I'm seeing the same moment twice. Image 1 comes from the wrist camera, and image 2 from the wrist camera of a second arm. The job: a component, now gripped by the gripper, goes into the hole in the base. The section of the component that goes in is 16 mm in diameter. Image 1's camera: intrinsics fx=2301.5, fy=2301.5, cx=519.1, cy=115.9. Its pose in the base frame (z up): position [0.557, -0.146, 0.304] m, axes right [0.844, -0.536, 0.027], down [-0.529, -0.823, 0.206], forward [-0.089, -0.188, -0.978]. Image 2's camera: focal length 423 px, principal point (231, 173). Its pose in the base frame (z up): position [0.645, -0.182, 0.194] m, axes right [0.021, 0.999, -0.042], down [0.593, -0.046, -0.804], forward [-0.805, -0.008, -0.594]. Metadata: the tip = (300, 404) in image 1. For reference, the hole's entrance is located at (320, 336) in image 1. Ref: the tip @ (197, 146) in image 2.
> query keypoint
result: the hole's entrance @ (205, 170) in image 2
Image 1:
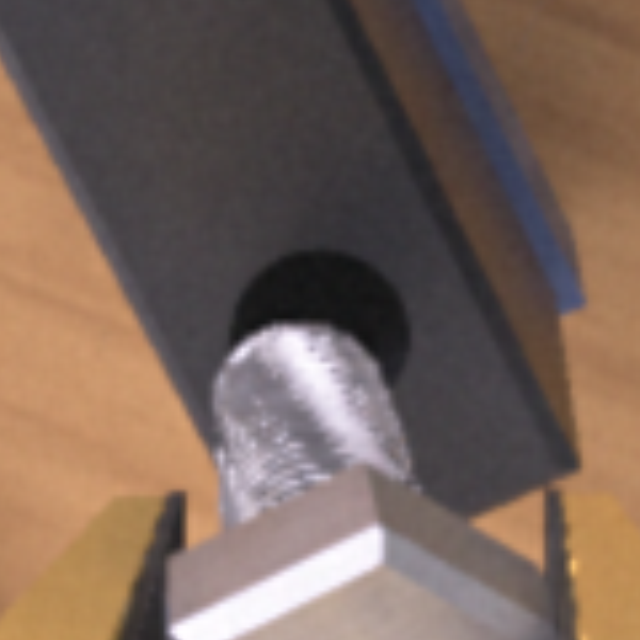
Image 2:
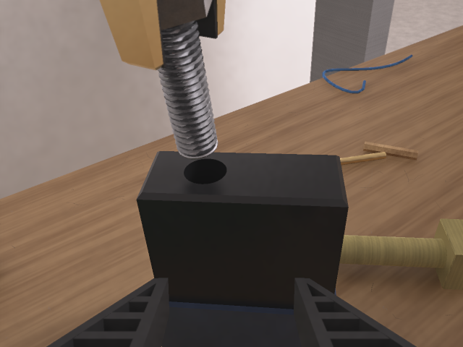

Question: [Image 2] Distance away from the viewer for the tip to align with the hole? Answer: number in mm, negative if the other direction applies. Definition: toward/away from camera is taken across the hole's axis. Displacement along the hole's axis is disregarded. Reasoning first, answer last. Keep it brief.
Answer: Image 2: tip at (197, 146), hole at (205, 170)
Image 1: tip at (300, 404), hole at (320, 336)
Let g be the gap along the axis, d the offset away from image 2's camera, and s the offset to the right in image 2
s ≈ -1.9 mm
In image 2 it looks 9.4 mm out along the axis: 0.81 g + 0.59 d = 9.4
In image 1 it looks -0.6 mm across the axis (right is positive): -0.65 d - 0.76 s = -0.6
Solving: g = 9.3 mm, d = 3.1 mm
Answer: -3.1
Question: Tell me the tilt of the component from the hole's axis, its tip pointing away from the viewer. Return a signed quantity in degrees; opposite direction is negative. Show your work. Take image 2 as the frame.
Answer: If it were straight, the component would be seen about 58° from end-on
It's seen about 52° from end-on
Its rear end leans 58 - 52 = 6° toward the viewer, so its tip points away from the viewer
Answer: 6
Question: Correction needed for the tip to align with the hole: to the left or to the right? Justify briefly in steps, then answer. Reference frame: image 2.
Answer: Tip at (197, 146), hole at (205, 170)
Gap along the axis ≈ 9.3 mm
Pushed straight in, it lands at (200, 166)
Its miss has a component of 4.8 px to the left
Scale that way ≈ 2.55 px/mm
Offset = 4.8 / 2.55 = 1.9 mm
Answer: right
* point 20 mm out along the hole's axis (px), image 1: (306, 406)
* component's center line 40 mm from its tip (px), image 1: (334, 583)
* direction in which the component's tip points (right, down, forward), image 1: [-0.15, -0.21, 0.97]
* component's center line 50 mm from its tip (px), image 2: (170, 19)
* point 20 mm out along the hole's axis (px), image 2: (201, 126)
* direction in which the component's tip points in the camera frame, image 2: [0.11, 0.73, 0.67]
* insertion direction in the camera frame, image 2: [0.04, 0.80, 0.59]
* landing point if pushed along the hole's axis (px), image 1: (306, 371)
